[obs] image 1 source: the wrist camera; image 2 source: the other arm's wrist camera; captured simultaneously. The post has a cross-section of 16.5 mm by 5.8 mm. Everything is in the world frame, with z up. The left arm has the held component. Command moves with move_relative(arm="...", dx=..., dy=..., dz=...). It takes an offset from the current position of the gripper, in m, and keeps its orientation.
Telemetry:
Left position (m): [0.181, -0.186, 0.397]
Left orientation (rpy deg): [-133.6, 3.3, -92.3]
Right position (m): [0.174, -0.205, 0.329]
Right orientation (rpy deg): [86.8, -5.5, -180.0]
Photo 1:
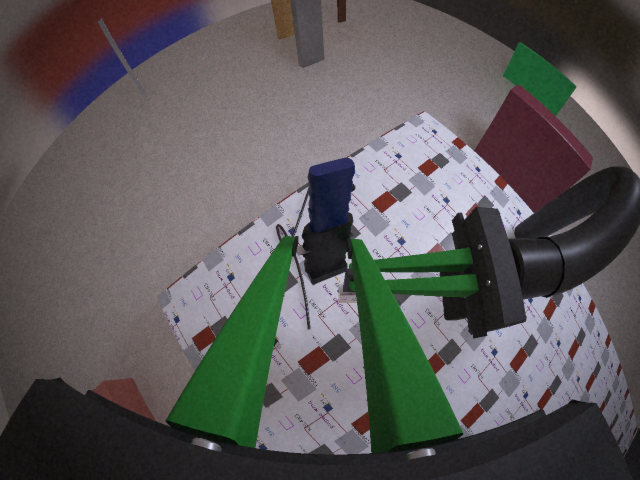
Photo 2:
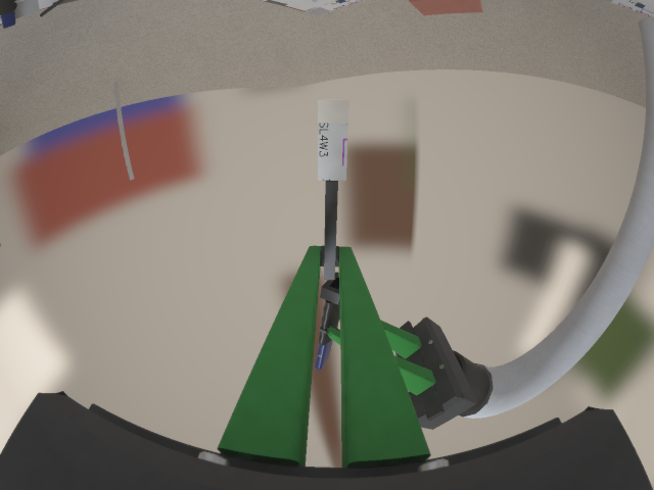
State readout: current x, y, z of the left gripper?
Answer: [0.181, -0.186, 0.397]
